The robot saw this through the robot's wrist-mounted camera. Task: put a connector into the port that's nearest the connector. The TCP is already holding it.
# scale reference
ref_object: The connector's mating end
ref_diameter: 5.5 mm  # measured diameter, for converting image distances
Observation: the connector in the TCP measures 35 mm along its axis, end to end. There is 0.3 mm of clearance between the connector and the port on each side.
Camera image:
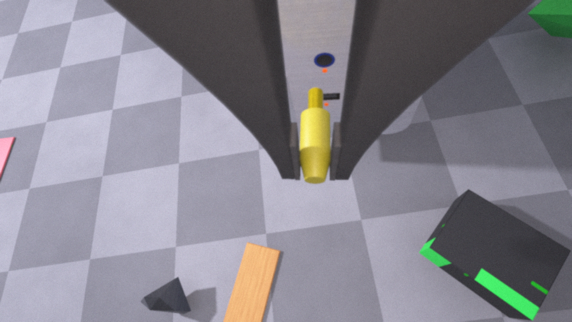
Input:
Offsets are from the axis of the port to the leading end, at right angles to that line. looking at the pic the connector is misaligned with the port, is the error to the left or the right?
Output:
to the left
